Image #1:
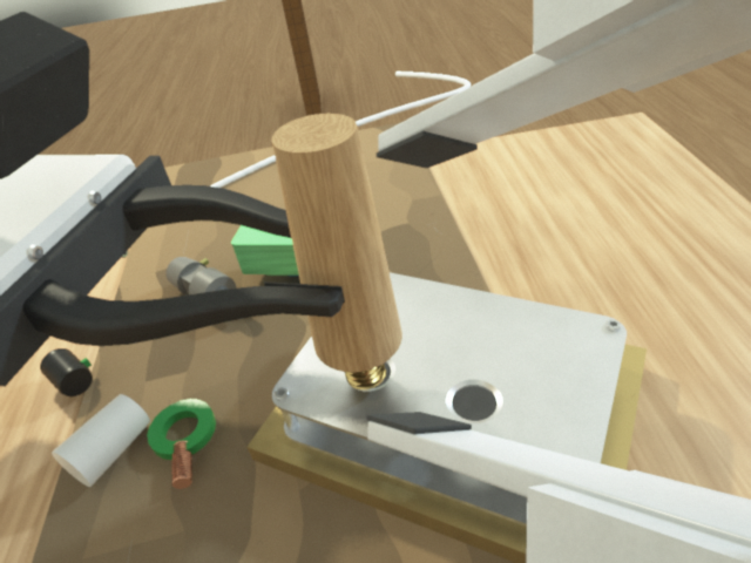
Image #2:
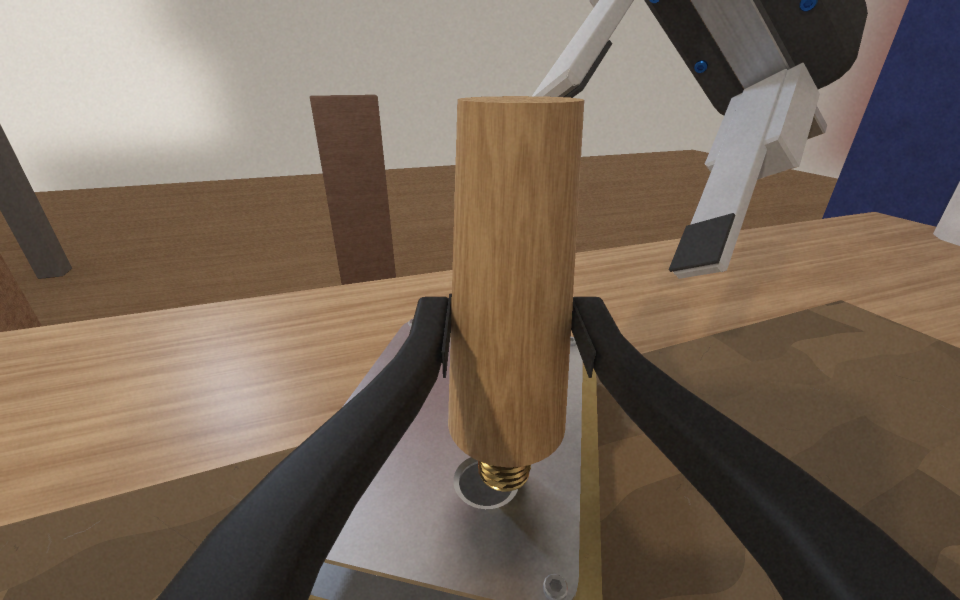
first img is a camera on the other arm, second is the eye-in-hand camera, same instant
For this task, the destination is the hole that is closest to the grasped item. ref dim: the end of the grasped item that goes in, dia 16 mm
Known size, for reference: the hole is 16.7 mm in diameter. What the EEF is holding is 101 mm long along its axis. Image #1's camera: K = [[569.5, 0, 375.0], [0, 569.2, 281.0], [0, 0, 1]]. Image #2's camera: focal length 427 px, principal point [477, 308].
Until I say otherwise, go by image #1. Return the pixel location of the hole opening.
[370, 371]

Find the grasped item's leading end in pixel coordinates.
[365, 375]

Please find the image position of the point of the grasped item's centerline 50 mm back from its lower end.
[344, 275]

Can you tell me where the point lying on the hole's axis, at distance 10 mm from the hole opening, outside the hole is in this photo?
[366, 353]

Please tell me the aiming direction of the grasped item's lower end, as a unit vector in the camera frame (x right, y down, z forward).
[0.13, 0.76, 0.63]

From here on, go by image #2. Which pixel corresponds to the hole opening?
[486, 479]

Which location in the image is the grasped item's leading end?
[504, 470]

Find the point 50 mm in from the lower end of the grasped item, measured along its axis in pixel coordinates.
[510, 330]

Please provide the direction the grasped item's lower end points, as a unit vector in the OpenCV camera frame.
[0.00, 0.88, 0.48]

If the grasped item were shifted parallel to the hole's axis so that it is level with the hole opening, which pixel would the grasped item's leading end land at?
[503, 479]

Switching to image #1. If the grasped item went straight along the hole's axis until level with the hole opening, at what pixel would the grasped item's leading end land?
[367, 381]

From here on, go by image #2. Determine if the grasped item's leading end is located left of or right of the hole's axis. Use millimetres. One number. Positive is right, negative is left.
+5

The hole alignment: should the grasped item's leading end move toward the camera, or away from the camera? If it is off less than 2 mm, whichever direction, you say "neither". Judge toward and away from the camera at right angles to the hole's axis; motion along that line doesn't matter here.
neither

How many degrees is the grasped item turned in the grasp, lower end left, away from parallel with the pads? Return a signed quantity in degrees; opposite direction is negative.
0
